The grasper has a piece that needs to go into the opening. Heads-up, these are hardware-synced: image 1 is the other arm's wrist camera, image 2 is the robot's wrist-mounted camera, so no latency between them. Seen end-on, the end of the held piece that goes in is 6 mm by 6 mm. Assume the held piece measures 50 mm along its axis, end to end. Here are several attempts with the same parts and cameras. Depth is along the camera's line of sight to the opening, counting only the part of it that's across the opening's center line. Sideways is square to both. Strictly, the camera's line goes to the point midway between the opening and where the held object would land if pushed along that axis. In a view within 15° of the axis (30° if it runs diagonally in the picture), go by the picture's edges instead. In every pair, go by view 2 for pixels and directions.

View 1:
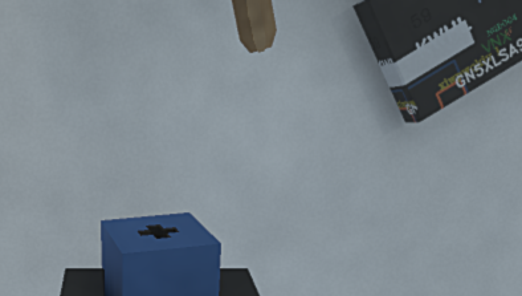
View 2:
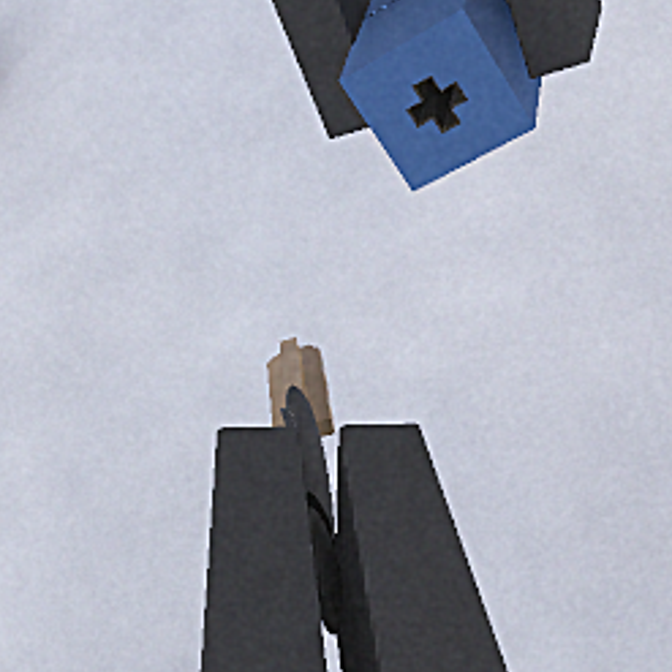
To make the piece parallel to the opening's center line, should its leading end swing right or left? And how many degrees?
Right, 11 degrees

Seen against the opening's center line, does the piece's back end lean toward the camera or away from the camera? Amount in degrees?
Toward, 12 degrees

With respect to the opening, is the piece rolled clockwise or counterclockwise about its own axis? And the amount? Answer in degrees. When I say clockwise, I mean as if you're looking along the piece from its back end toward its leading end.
Clockwise, 18 degrees
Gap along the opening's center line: 2.71 cm

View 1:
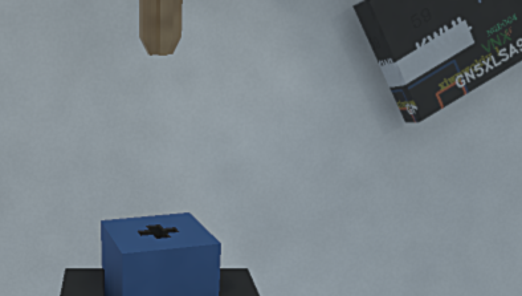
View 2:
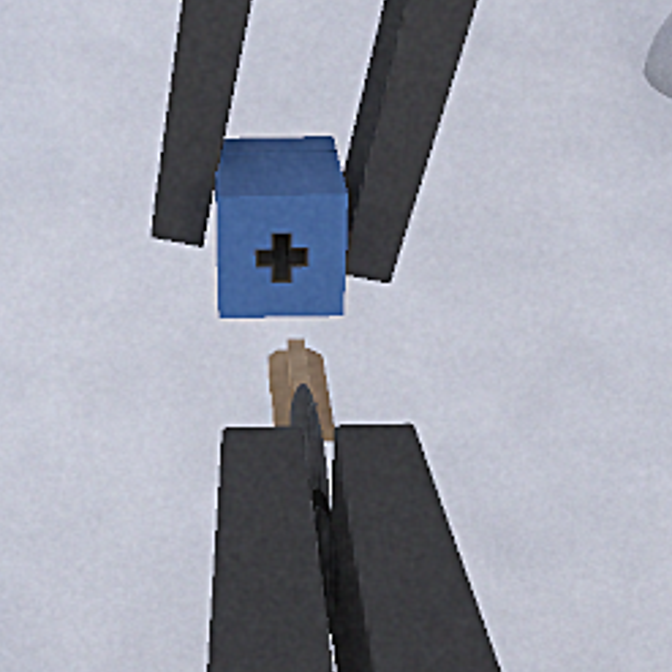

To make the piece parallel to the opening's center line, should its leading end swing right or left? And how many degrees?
0 degrees

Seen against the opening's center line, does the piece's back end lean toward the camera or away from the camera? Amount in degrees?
0 degrees

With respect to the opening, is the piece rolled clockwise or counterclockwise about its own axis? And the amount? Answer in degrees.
0 degrees
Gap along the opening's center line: 2.81 cm

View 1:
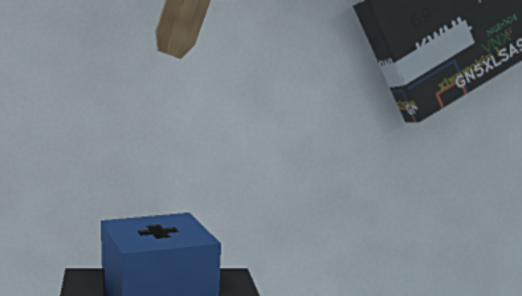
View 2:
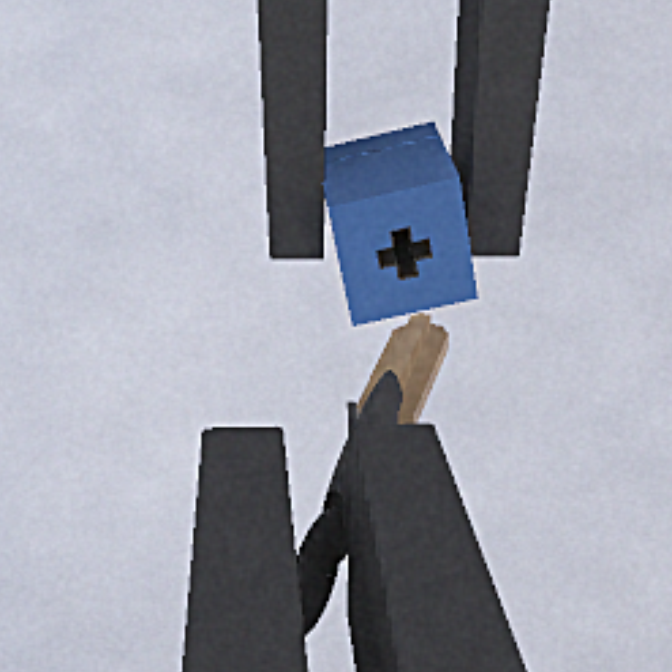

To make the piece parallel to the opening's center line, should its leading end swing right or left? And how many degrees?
Left, 21 degrees

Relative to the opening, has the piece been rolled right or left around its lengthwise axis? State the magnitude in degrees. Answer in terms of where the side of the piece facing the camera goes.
Right, 9 degrees
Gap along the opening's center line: 2.83 cm

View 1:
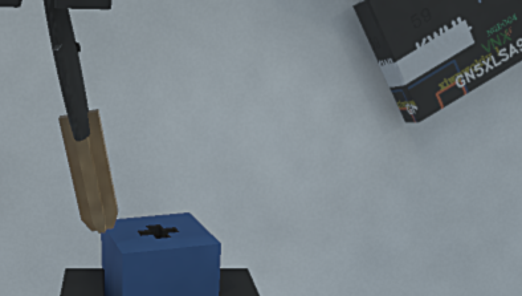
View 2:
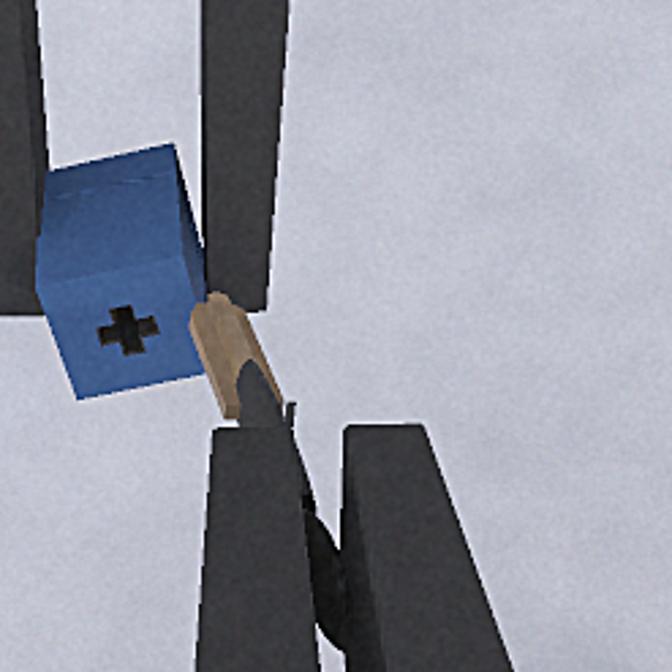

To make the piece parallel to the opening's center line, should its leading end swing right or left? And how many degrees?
Right, 10 degrees

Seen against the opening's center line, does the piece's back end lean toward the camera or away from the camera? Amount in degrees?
Toward, 2 degrees

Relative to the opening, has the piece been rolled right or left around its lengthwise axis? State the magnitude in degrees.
Right, 16 degrees
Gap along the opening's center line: 0.23 cm
